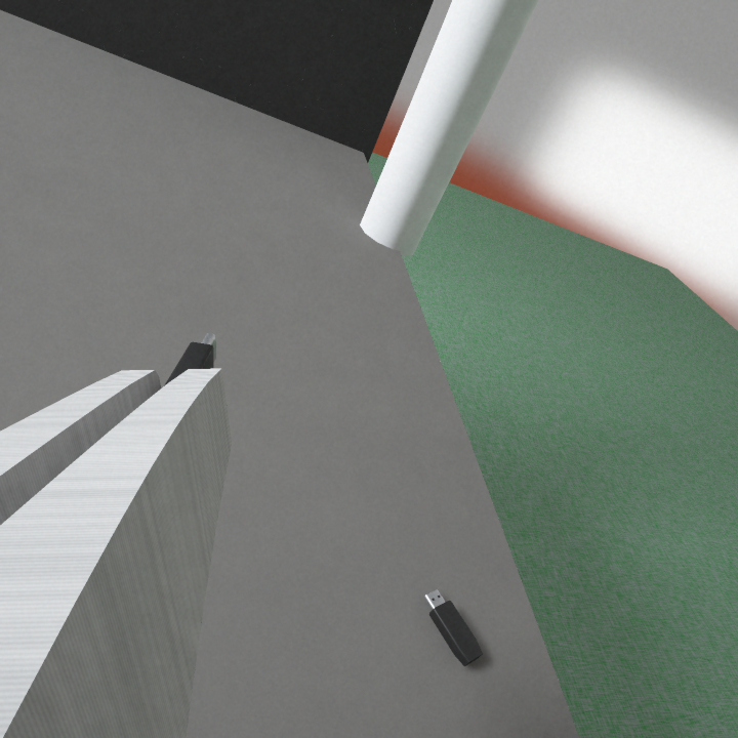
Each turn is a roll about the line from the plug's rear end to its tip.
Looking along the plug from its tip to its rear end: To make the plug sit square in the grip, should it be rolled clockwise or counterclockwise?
Clockwise
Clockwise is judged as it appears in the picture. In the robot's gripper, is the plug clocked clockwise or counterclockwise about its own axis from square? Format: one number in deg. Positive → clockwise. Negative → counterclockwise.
9
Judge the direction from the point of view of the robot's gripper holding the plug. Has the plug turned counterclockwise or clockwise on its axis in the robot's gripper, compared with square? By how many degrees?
Clockwise, 9°
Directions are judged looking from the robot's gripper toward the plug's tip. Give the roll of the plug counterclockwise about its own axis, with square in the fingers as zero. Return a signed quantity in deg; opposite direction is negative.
-9
